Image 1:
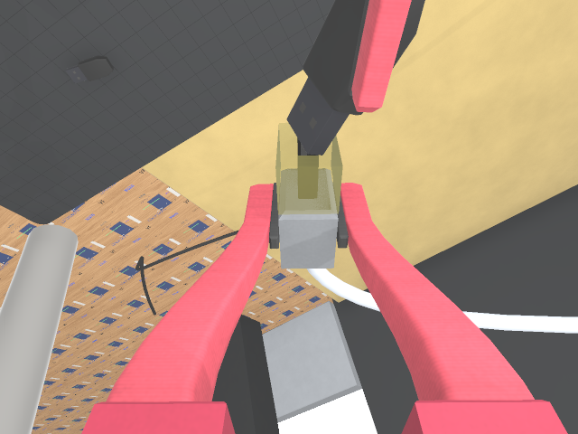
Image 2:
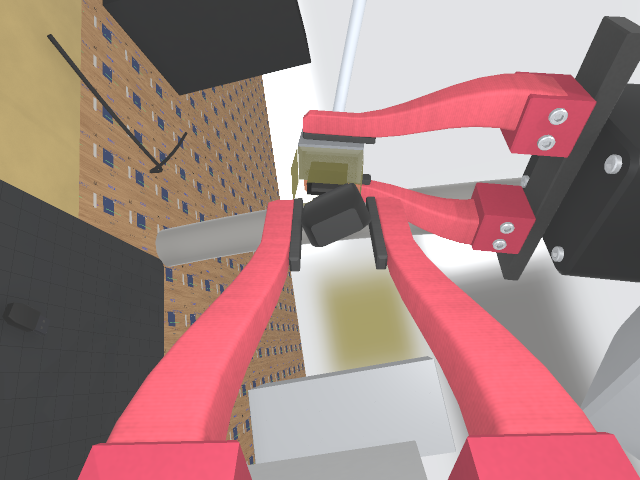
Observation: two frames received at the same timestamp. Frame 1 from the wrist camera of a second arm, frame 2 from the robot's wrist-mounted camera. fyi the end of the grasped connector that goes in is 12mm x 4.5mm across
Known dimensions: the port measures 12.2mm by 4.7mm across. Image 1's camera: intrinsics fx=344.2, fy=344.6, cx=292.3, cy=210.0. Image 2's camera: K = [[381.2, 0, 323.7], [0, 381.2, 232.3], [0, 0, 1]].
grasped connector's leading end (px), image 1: (304, 137)
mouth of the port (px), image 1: (307, 142)
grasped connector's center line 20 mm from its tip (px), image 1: (351, 54)
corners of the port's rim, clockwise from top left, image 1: (297, 130), (316, 130), (319, 155), (297, 155)
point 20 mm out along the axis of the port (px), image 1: (308, 51)
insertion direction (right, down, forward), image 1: [0.02, 0.78, 0.63]
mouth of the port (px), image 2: (326, 189)
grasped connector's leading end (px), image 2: (332, 197)
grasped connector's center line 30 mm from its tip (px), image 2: (336, 222)
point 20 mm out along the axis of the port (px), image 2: (319, 233)
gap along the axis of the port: 2.4 mm
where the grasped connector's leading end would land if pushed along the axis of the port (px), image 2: (333, 192)
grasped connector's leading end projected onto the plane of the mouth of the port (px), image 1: (303, 147)
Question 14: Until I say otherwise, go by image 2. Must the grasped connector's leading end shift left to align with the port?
yes
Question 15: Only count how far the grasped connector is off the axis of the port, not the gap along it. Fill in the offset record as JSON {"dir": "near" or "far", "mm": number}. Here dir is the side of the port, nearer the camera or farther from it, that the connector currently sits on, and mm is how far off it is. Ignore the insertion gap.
{"dir": "far", "mm": 0.7}
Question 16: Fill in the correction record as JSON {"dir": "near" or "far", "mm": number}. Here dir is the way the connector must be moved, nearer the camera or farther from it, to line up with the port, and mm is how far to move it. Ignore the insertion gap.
{"dir": "near", "mm": 0.7}
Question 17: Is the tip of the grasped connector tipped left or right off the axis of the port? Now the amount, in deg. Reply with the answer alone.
left, 2.5°
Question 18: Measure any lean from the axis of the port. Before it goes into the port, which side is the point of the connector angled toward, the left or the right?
It's angled toward the left.
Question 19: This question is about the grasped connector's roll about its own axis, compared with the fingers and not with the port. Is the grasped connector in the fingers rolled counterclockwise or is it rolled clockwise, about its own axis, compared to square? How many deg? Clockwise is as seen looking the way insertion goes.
counterclockwise, 23.5°
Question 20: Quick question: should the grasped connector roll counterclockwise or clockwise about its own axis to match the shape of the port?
clockwise
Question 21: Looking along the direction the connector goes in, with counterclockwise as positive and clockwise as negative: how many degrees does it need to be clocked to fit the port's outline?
-26.8°
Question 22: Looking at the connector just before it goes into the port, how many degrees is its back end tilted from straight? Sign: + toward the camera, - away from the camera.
+26.7°
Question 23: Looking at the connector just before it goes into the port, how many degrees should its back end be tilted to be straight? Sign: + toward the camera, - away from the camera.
-26.7°
